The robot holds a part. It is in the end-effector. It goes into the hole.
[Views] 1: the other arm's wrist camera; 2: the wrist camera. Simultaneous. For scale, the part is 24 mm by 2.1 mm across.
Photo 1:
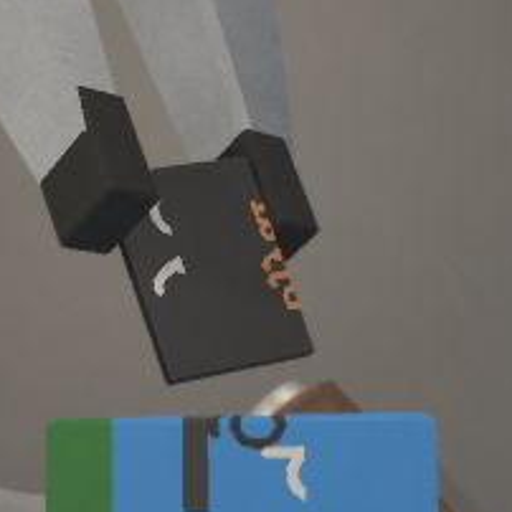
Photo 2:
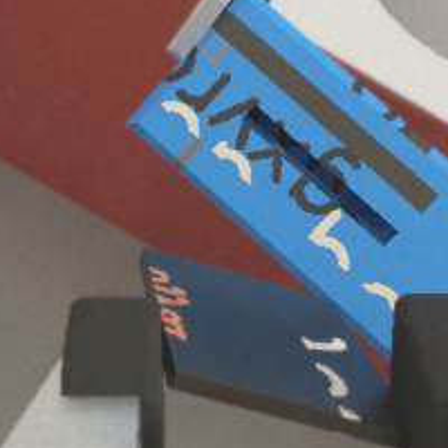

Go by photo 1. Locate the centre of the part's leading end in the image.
(242, 368)

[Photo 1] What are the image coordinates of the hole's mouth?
(247, 436)

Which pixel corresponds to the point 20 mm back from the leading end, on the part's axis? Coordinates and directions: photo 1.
(198, 242)

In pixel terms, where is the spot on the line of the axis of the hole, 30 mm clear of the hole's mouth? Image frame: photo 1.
(242, 221)

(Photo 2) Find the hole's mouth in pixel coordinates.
(319, 175)

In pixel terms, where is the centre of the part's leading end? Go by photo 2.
(235, 281)

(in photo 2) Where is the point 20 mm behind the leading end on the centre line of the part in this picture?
(269, 354)

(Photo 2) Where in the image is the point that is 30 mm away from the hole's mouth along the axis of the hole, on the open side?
(320, 203)

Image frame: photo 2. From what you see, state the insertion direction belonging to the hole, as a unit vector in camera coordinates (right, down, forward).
[0.20, -0.08, 0.98]

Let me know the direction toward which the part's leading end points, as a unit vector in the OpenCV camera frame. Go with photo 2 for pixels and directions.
[-0.04, -0.27, 0.96]

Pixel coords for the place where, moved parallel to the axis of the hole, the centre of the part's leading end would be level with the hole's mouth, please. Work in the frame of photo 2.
(243, 260)

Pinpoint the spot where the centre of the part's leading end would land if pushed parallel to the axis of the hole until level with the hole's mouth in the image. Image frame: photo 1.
(244, 461)

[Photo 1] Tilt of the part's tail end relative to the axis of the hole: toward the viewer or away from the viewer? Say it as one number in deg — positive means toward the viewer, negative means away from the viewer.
1

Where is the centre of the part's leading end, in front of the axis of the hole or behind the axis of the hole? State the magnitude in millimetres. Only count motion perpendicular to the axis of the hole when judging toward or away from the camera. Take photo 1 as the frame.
behind, 15.1 mm

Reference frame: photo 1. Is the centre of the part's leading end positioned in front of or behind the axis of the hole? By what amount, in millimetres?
behind, 15.1 mm

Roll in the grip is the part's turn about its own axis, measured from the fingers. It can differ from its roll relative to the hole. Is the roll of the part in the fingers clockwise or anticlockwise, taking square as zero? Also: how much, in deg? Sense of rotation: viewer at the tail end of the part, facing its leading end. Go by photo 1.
clockwise, 20°

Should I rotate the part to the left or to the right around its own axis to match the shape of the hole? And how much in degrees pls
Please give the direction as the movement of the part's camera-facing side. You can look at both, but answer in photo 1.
left, 23°

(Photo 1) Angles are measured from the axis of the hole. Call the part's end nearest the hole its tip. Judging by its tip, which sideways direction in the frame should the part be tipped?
Left

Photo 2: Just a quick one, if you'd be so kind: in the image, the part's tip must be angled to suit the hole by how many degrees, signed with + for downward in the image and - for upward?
+11°
